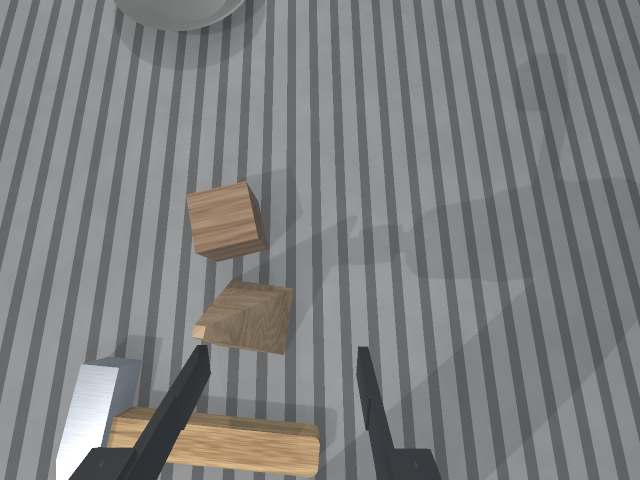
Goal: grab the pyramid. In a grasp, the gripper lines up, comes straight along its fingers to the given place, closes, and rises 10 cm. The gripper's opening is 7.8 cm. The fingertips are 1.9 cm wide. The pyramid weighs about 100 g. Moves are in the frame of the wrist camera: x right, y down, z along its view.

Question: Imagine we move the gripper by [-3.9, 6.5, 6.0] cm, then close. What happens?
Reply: The fingers miss it, and close on air.

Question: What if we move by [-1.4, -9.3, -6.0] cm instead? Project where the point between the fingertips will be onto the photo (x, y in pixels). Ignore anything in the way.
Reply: [214, 144]

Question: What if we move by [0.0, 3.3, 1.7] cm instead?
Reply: [287, 404]

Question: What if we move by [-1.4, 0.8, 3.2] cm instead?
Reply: [267, 351]

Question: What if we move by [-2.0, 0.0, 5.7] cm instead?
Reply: [266, 326]
